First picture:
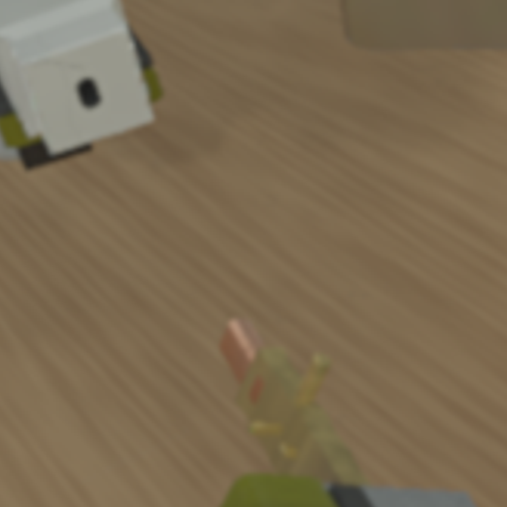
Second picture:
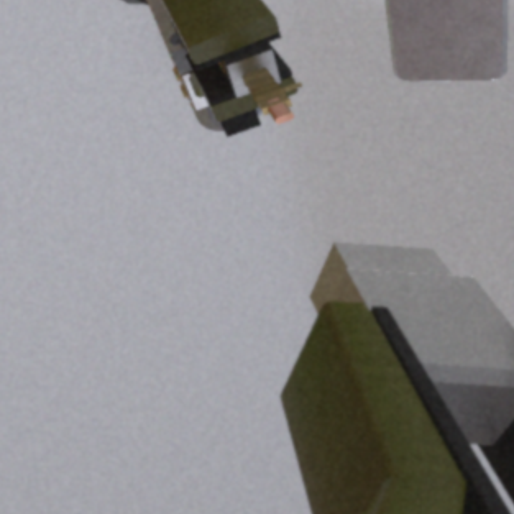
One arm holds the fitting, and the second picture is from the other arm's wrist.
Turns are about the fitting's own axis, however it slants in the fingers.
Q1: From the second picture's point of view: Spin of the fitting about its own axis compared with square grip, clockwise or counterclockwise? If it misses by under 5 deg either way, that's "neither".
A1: neither
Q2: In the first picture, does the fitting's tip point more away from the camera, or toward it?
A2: away
